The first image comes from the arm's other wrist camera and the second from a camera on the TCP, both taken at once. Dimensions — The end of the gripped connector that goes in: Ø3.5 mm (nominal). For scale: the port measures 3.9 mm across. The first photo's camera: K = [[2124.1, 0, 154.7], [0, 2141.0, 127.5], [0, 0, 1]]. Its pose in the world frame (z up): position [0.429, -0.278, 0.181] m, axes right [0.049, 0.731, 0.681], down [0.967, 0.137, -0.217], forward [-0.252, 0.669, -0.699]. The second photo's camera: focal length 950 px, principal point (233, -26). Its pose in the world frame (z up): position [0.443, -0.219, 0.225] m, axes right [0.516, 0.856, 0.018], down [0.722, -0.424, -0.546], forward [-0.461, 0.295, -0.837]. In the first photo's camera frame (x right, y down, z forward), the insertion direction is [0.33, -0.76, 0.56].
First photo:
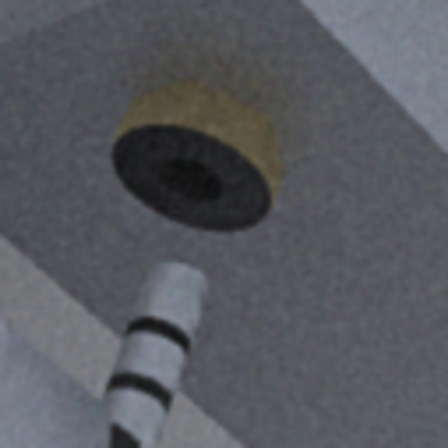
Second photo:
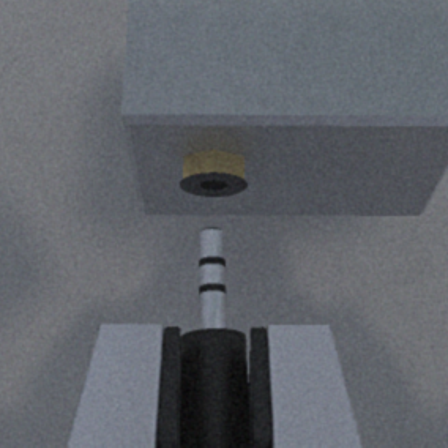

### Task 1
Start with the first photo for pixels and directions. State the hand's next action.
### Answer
Swing the gripped connector's tail end 3° left, pivoting on its leading end. Shift the gripped connector 1.5 mm left and 2.5 mm to the far side. Then slide it straight in.
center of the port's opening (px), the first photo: (191, 179)
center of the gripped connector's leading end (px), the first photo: (181, 272)
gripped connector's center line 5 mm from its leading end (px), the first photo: (155, 348)
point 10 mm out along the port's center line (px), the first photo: (132, 321)
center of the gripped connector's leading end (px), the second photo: (211, 230)
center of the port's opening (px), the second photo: (213, 184)
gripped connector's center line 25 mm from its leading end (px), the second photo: (214, 432)
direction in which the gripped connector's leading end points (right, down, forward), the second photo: [-0.03, -0.81, 0.58]
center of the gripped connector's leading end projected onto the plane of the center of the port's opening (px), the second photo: (212, 177)
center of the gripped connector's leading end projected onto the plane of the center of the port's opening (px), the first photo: (224, 166)
